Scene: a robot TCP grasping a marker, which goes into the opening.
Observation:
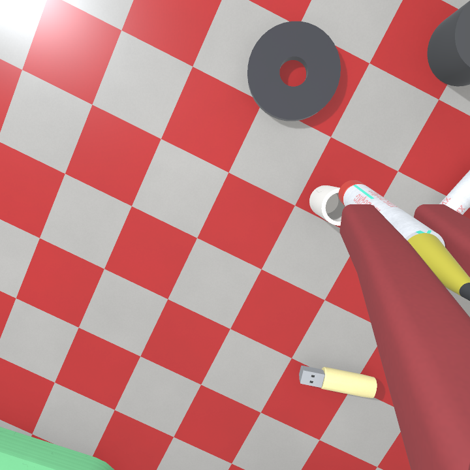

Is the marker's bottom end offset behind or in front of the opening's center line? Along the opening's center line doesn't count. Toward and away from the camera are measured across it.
Behind
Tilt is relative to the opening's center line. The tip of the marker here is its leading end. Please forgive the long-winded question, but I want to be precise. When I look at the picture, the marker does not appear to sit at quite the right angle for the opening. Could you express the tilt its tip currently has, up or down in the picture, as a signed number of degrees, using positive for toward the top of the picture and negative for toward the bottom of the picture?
+9°
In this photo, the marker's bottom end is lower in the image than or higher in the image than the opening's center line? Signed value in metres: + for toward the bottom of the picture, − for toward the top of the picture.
-0.0071
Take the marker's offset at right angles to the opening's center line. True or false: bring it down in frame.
True
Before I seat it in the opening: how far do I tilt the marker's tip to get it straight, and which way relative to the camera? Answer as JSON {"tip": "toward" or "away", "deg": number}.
{"tip": "away", "deg": 3}
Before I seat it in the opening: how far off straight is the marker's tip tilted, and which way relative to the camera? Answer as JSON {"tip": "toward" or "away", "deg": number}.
{"tip": "toward", "deg": 3}
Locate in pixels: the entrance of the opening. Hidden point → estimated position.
(340, 207)
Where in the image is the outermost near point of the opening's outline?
(326, 202)
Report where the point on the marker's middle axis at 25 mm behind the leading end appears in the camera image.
(370, 208)
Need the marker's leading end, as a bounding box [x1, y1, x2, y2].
[340, 181, 362, 203]
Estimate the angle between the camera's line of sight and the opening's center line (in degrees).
15
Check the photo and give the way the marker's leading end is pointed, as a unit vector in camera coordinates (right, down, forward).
[0.03, -0.33, 0.94]
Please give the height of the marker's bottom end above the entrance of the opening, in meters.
0.0029
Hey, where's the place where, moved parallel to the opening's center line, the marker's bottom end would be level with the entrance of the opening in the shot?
(349, 192)
